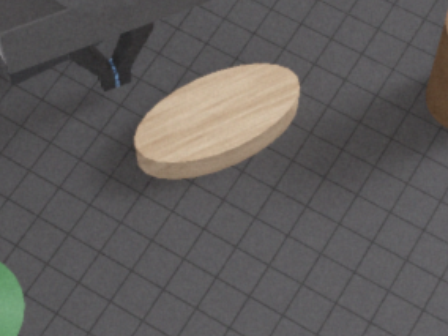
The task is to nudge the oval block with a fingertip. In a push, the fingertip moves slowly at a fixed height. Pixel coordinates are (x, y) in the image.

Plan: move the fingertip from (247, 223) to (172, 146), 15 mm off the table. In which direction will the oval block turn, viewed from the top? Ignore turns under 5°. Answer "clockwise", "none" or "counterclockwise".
clockwise
